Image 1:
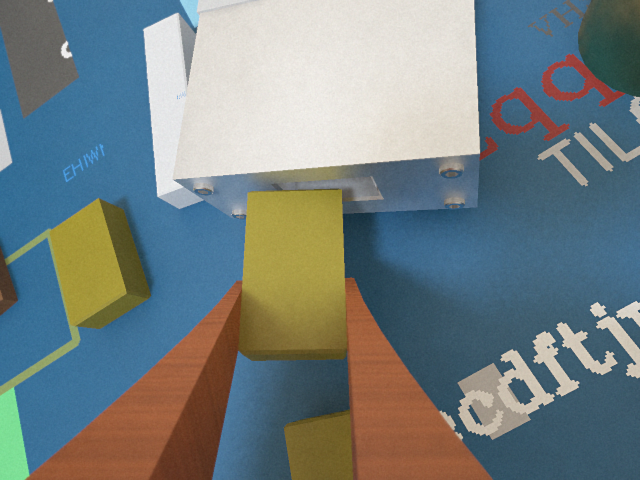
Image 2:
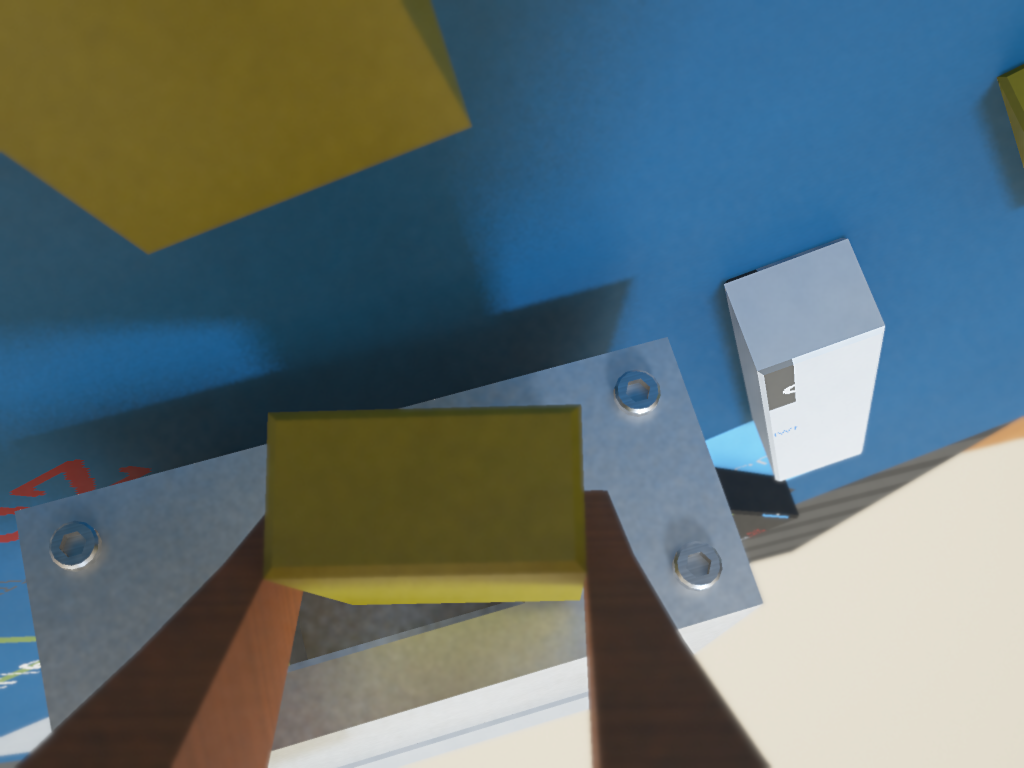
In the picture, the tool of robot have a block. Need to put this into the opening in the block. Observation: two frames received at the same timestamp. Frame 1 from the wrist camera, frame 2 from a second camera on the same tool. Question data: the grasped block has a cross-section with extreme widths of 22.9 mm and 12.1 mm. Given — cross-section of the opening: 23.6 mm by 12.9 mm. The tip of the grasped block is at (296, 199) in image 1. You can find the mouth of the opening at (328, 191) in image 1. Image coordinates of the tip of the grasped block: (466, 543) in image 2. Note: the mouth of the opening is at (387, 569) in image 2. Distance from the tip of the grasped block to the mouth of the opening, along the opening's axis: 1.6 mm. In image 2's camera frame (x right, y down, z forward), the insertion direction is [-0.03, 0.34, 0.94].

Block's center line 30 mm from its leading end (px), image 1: (295, 316)
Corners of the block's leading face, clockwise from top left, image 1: (251, 191), (338, 188), (338, 207), (259, 210)
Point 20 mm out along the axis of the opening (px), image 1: (323, 270)
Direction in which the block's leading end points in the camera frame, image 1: [-0.01, -0.92, 0.38]
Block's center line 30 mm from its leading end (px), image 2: (436, 505)
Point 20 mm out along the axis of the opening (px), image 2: (373, 525)
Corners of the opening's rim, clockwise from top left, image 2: (260, 541), (481, 480), (515, 597), (288, 664)
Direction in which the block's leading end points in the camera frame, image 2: [0.04, 0.22, 0.97]
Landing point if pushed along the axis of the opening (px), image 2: (466, 546)
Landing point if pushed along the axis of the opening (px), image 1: (297, 194)

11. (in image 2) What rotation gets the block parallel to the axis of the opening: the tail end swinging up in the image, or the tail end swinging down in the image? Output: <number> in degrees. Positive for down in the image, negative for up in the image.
-7

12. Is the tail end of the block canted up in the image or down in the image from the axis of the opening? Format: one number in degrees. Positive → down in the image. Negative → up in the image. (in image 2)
7

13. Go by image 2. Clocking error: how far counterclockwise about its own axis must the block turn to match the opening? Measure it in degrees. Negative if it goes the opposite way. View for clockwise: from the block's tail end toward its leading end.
16

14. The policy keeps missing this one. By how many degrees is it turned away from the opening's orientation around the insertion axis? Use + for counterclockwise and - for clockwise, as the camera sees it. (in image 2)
-16°

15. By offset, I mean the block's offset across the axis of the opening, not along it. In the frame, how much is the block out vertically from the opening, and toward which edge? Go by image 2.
2 mm, toward the top edge

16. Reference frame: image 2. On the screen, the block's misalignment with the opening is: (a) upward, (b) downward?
(a) upward

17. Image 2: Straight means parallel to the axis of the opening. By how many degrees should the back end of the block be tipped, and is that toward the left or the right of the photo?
4°, toward the right.

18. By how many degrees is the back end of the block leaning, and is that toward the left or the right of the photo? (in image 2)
4°, toward the left.

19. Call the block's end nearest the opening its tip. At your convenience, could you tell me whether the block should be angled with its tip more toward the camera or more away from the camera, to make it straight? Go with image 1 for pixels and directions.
Toward

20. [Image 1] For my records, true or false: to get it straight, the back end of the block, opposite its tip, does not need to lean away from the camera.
False

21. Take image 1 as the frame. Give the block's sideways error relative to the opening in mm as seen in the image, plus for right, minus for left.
-8 mm

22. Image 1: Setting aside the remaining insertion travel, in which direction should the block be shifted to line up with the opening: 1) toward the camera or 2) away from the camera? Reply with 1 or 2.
1

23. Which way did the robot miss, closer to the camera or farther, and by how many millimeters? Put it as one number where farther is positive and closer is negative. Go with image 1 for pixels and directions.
+3 mm
